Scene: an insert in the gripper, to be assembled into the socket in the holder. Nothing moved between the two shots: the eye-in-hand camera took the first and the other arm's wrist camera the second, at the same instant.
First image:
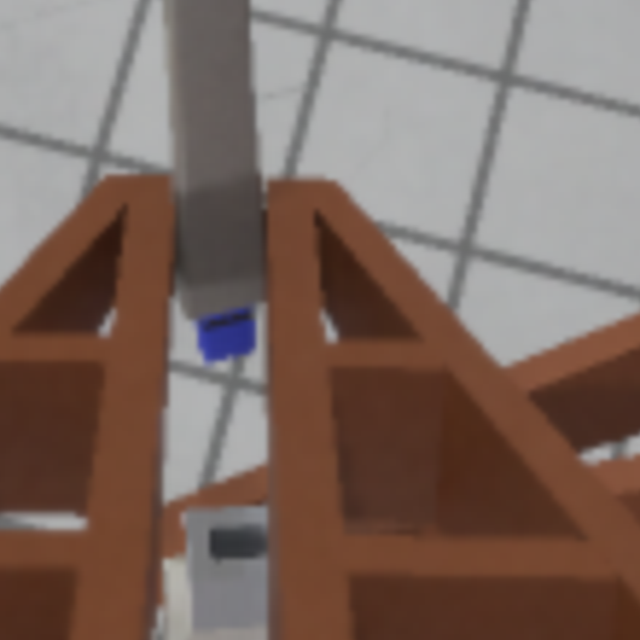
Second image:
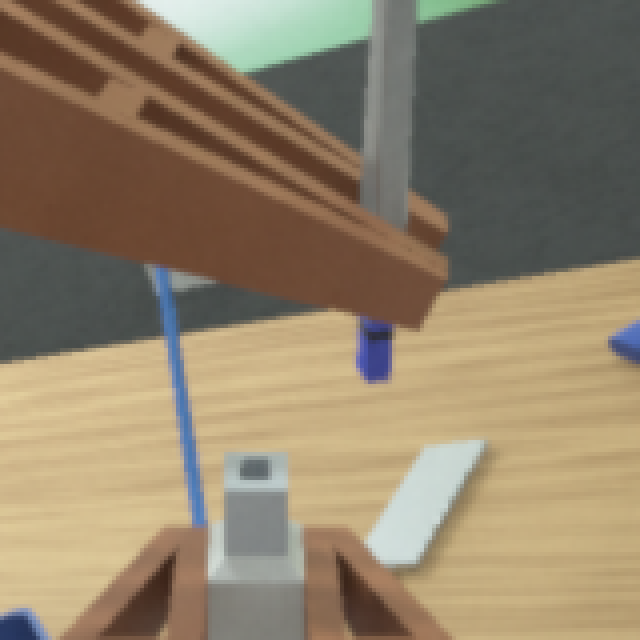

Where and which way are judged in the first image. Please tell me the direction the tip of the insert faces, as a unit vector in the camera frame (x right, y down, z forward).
[0.03, 0.67, 0.74]
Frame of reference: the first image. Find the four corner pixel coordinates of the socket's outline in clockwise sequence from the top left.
[207, 527], [268, 523], [272, 556], [211, 560]
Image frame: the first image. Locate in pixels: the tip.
[226, 346]
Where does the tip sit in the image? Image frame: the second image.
[373, 375]
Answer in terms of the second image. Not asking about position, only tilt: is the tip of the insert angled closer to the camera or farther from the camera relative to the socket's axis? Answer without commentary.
closer
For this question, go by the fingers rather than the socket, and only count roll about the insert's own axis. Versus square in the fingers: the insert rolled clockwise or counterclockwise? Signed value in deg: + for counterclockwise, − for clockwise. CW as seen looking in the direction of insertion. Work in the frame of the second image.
17
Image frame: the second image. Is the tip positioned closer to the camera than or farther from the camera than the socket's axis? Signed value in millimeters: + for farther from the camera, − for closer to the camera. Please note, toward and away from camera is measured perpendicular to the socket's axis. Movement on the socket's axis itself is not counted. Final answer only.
1
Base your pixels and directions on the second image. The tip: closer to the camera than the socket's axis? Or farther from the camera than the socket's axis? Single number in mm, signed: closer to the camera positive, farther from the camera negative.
-1
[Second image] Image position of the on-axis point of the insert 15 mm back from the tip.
[383, 204]
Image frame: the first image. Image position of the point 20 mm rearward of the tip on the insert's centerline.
[215, 153]
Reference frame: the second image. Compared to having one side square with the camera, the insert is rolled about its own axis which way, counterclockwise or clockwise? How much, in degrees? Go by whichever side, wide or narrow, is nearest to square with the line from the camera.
Can't tell exactly from this view: probably between 0° and 44° counterclockwise. I'd look again from closer, or from another side.
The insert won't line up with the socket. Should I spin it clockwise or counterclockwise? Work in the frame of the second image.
Spin it 11° clockwise.
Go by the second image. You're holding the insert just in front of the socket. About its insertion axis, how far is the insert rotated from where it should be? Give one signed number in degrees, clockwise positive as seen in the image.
-11°
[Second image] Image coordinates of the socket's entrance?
[256, 469]
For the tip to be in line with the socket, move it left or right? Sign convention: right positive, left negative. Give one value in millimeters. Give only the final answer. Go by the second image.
-10
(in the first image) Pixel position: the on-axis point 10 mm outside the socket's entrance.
[241, 461]
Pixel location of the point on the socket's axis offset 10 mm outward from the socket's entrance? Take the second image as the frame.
[256, 366]
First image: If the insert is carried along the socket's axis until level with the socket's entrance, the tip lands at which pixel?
[225, 422]
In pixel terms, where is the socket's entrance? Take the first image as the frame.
[239, 541]
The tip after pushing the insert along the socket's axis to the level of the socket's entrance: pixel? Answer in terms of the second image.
[369, 469]
